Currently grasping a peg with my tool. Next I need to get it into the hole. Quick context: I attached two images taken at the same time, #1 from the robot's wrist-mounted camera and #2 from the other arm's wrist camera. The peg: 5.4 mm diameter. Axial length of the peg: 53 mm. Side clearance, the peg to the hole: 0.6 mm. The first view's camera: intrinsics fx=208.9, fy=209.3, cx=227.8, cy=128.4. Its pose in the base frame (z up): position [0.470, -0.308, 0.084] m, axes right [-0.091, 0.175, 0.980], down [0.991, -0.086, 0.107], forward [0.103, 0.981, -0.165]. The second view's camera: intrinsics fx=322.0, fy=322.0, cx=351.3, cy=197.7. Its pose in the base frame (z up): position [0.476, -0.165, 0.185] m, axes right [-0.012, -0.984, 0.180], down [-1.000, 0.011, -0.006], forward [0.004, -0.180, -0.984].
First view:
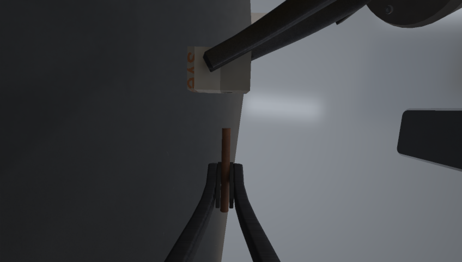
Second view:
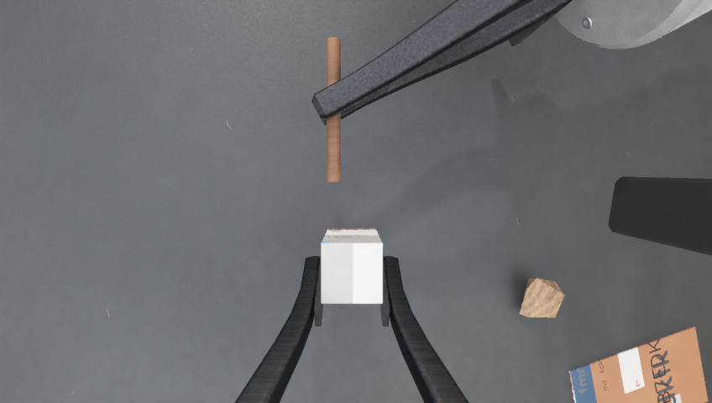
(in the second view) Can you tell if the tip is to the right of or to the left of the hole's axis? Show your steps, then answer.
Tip at (333, 181), hole at (343, 236)
Gap along the axis ≈ 21.6 mm
Pushed straight in, it lands at (334, 237)
Its miss has a component of 9.0 px left
Scale that way ≈ 2.57 px/mm
Offset = 9.0 / 2.57 = 3.5 mm
Answer: Left
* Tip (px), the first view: (226, 128)
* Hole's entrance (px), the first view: (227, 92)
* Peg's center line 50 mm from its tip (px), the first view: (224, 206)
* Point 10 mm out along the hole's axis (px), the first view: (226, 109)
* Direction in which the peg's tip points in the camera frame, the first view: [0.03, -1.00, -0.09]
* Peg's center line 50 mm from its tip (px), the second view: (333, 48)
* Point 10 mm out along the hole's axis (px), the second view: (343, 211)
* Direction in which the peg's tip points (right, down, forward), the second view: [0.00, 1.00, 0.06]
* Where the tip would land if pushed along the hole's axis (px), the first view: (227, 92)
